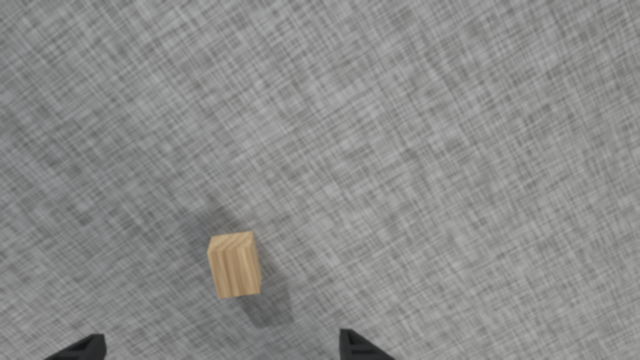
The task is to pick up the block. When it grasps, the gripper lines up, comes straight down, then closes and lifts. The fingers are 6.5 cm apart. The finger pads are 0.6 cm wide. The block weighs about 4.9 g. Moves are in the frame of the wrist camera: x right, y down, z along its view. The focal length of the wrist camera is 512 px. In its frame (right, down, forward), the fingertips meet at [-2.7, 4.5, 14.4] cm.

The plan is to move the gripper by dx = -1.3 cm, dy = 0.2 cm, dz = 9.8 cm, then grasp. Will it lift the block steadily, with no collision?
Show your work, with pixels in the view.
Open fingertips: [165, 280] and [304, 278]
Their height above the table: 1.8 cm
Way in: clear.
Between the pads: nothing. They close 0.3 cm short of it.
Answer: No
